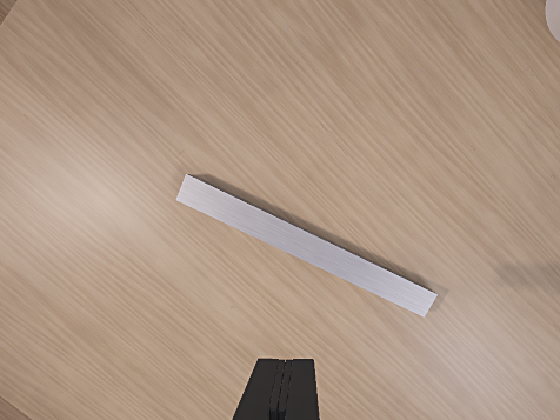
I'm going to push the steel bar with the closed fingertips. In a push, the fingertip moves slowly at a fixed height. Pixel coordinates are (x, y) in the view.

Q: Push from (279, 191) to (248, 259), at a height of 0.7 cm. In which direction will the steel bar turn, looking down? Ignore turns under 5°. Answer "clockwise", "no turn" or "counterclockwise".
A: counterclockwise

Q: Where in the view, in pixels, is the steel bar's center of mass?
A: (310, 246)

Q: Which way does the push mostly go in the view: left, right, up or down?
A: down
